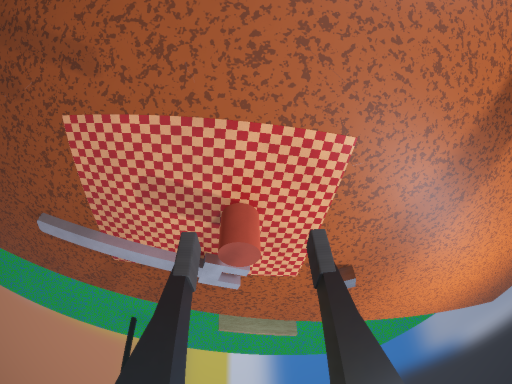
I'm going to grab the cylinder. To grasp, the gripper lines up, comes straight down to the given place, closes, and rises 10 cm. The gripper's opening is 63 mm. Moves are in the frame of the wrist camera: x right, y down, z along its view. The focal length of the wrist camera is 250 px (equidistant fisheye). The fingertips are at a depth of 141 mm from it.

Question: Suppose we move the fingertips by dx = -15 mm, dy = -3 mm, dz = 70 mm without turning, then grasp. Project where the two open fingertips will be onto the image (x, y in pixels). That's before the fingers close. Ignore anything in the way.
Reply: (200, 222) and (273, 220)

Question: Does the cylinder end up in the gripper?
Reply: No
